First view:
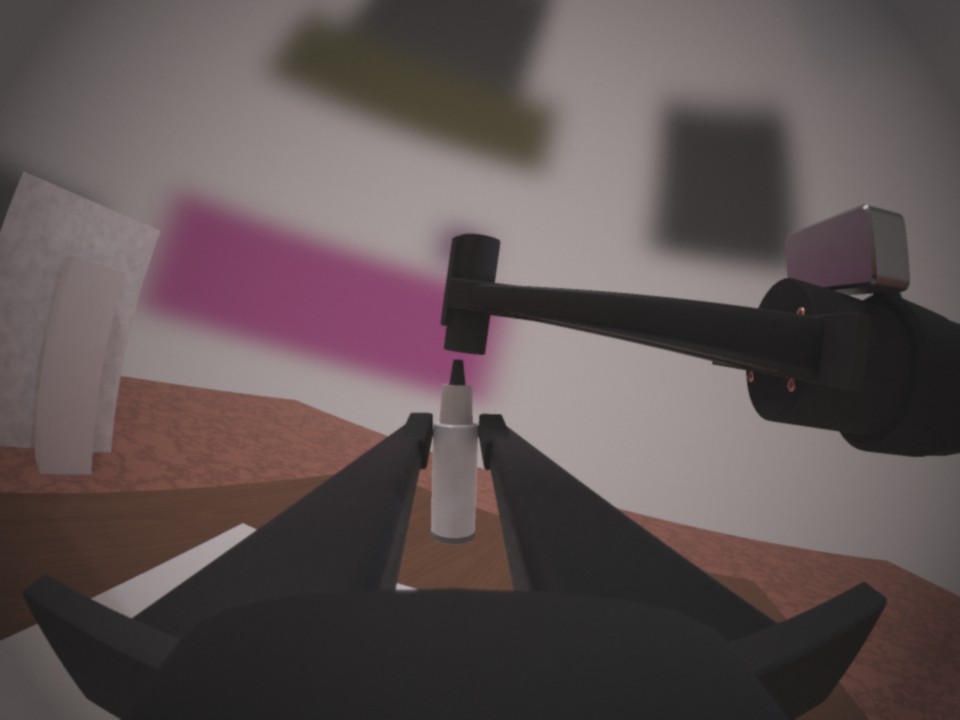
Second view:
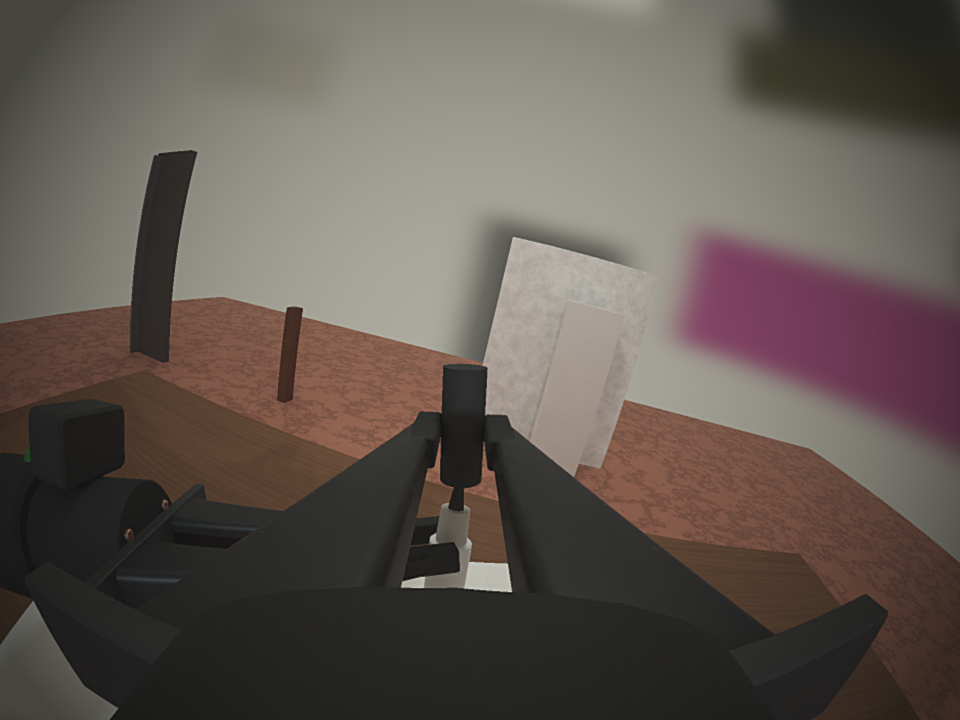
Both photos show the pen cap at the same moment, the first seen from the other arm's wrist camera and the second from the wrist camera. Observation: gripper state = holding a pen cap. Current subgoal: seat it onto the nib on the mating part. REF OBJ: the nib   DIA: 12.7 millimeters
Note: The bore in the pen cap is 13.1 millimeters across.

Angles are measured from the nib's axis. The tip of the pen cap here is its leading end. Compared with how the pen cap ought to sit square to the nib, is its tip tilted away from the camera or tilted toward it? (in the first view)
Away from the camera

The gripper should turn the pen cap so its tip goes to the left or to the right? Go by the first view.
So the tip goes to the right.

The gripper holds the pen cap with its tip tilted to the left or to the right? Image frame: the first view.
The tip is tilted to the left.

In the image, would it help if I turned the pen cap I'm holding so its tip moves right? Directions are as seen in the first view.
Yes

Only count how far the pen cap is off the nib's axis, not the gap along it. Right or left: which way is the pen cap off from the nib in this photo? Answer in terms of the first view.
It's off to the right.

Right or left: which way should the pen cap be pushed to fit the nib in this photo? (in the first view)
It should be pushed to the left.

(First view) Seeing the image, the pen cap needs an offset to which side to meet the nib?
The left
